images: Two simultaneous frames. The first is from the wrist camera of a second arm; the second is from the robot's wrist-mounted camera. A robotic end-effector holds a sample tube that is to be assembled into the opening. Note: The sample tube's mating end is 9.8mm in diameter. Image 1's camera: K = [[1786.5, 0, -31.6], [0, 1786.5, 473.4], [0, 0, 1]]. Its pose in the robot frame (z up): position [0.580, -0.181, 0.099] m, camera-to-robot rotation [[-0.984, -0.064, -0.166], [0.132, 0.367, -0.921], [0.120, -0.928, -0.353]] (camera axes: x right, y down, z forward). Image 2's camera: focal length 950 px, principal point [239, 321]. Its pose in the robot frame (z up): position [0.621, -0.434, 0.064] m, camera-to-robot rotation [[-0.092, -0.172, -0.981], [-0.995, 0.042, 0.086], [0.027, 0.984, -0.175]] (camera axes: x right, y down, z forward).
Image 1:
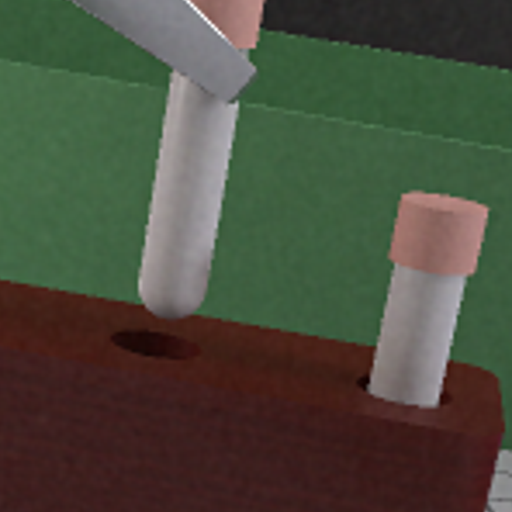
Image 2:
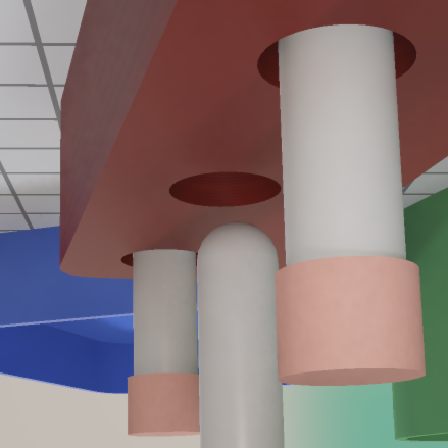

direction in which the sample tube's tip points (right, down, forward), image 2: [-0.03, -0.98, 0.17]
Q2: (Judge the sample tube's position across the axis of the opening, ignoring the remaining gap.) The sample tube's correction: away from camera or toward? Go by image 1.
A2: Toward the camera.
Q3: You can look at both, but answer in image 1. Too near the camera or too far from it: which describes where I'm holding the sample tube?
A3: Too far from it.
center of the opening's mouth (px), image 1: [156, 344]
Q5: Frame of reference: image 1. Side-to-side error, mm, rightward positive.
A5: 1 mm
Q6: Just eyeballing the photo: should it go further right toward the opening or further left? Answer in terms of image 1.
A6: It should go further left.
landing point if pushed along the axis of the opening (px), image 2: [235, 193]
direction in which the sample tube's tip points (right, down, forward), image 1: [-0.12, 0.93, 0.35]
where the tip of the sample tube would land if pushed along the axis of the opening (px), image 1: [163, 342]
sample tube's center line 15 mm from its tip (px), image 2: [239, 346]
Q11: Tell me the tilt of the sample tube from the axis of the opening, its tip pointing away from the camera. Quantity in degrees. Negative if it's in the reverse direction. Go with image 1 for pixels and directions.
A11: 0
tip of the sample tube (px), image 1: [167, 317]
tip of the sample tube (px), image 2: [236, 223]
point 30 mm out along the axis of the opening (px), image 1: [190, 138]
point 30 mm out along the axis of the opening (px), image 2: [231, 440]
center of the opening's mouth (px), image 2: [225, 190]
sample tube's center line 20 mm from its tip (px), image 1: [189, 181]
